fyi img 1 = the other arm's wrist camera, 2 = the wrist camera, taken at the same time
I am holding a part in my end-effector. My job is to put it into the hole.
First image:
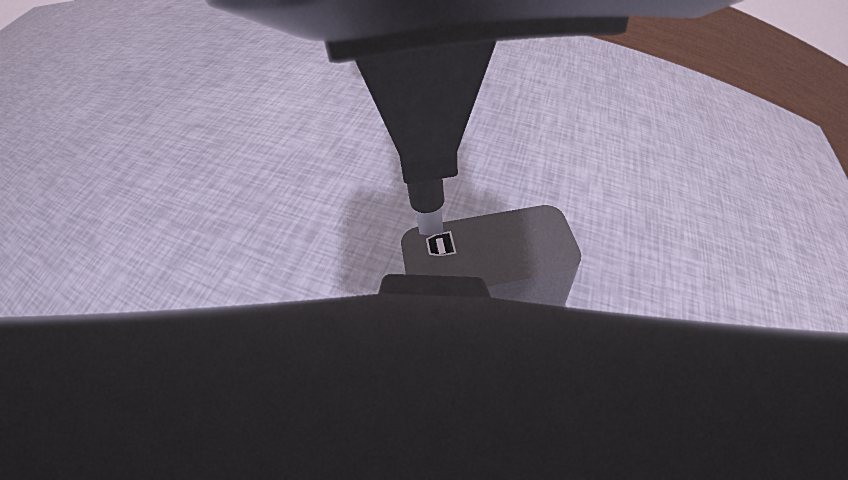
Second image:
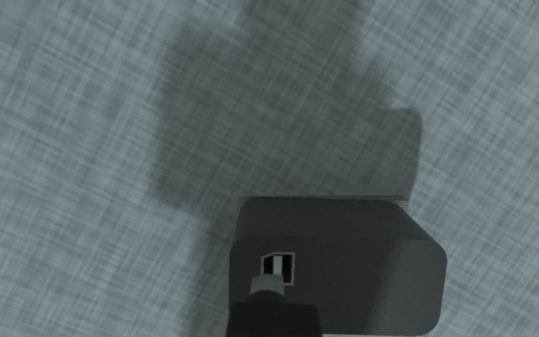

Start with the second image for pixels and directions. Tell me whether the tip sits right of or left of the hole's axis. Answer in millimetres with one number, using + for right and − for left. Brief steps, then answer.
Tip at (266, 289), hole at (277, 268)
Gap along the axis ≈ 10.5 mm
Pushed straight in, it lands at (267, 268)
Its miss has a component of 10.4 px left
Scale that way ≈ 3.76 px/mm
Offset = 10.4 / 3.76 = 2.8 mm
So: -2.8
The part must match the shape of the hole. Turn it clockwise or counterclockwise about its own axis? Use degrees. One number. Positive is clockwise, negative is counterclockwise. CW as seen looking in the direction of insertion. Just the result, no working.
-1
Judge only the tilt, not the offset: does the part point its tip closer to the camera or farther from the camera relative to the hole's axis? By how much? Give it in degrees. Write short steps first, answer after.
If it were straight, the part would be seen about 29° from end-on
It's seen about 27° from end-on
Its back end leans 29 - 27 = 2° closer to the camera, so its tip points farther from the camera
So: Farther, 2°
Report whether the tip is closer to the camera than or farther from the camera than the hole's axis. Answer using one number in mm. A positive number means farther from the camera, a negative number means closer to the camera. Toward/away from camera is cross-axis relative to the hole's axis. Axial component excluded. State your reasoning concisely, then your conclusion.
The second image: tip at (266, 289), hole at (277, 268)
The first image: tip at (430, 226), hole at (440, 244)
Let g be the gap along the axis, d the offset away from the second image's camera, and s the offset to the right in the second image
s ≈ -2.8 mm
In the second image it looks 4.7 mm out along the axis: 0.45 g + 0.89 d + 0.03 s = 4.7
In the first image it looks 6.0 mm out along the axis: 0.6 g - 0.79 d + 0.12 s = 6.0
Solving: g = 10.6 mm, d = 0.0 mm
So: 0.0
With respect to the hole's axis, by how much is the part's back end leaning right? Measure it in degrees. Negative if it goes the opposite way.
0
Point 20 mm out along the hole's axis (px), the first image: (436, 203)
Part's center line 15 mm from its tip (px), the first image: (425, 191)
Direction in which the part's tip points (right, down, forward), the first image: [0.09, 0.64, 0.76]
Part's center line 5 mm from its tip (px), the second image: (266, 299)
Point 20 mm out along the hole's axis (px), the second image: (279, 310)
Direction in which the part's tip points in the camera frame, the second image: [0.00, -0.18, 0.98]
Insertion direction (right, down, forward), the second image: [0.00, -0.22, 0.98]
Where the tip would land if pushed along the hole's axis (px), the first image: (432, 246)
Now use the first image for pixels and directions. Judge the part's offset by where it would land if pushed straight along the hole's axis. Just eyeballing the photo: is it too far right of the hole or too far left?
It's too far left.
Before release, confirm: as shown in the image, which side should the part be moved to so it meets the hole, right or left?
Right
